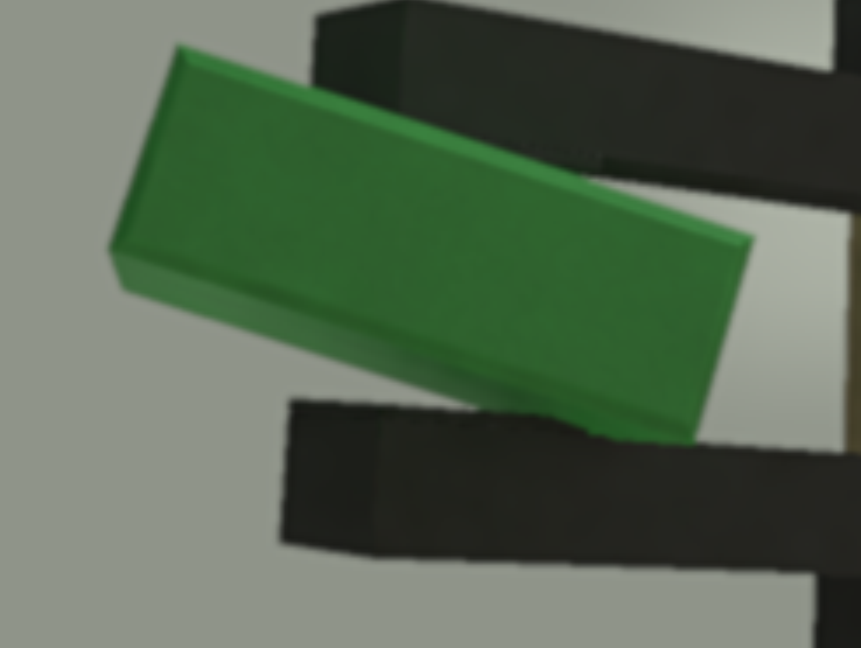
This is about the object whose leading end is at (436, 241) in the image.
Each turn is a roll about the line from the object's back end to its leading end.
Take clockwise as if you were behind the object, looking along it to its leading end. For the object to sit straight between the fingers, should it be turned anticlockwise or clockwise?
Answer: clockwise
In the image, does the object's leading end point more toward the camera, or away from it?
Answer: toward
